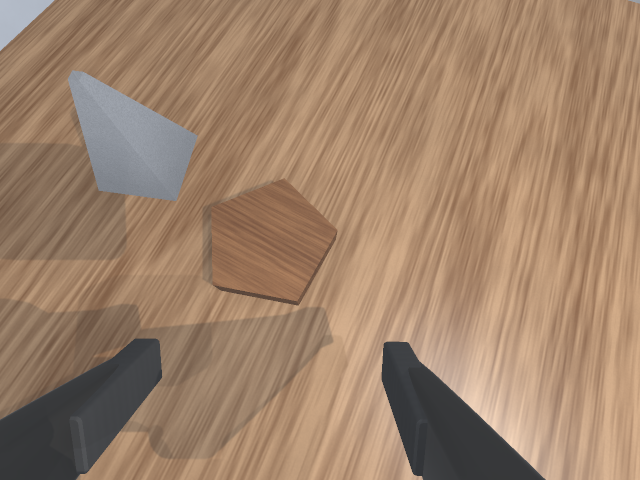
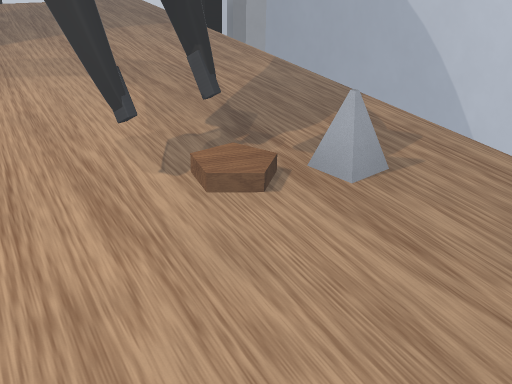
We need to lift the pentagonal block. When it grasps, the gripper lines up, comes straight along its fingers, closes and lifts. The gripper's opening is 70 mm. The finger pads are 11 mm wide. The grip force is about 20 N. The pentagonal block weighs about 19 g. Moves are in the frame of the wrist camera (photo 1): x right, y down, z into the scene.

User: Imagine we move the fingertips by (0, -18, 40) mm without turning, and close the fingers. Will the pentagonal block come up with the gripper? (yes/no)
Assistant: yes

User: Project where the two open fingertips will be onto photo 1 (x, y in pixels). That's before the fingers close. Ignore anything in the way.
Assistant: (206, 284) and (363, 286)

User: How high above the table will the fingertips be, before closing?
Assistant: 9 mm

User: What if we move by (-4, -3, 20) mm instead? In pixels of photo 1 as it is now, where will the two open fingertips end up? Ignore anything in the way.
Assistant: (178, 331) and (362, 333)

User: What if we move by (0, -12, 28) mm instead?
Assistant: (196, 303) and (368, 306)
